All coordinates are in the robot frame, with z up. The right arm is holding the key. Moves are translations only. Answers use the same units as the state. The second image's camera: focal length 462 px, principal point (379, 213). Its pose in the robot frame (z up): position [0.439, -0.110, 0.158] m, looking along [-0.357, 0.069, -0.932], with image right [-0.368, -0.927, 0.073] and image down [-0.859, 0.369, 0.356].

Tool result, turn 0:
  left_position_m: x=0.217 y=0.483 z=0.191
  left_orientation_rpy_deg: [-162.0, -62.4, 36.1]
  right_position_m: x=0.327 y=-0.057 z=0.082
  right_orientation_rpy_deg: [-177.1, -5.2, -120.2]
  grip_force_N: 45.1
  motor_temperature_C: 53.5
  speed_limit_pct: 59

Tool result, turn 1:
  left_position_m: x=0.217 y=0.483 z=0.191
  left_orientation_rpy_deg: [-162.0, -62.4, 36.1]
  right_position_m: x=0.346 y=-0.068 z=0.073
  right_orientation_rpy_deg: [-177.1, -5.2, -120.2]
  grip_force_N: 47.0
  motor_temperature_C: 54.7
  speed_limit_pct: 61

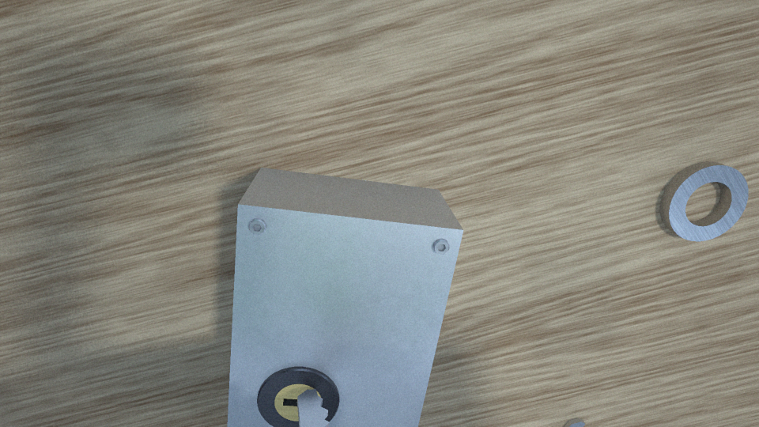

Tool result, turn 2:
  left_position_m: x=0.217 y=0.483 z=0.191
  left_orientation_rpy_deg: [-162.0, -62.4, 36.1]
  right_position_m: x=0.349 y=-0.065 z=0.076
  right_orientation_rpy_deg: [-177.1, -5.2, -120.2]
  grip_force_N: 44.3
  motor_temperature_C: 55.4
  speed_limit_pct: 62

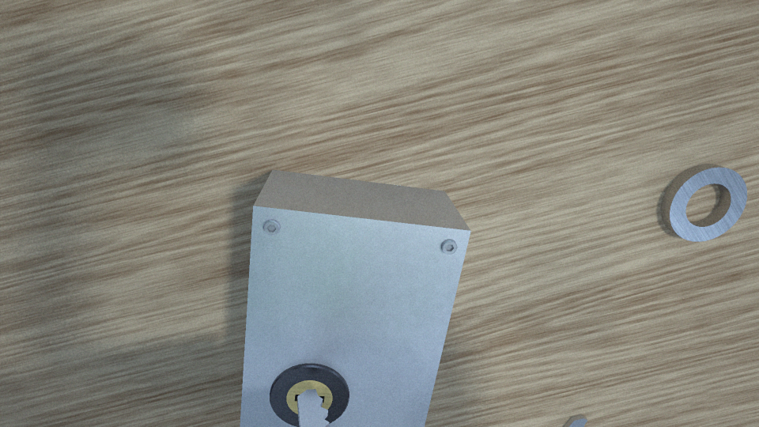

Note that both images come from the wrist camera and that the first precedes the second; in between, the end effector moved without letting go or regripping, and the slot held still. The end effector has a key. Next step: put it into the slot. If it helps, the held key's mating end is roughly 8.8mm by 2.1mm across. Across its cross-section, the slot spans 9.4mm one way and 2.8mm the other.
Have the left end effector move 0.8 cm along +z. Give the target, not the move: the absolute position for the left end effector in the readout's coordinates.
x=0.217 y=0.483 z=0.199
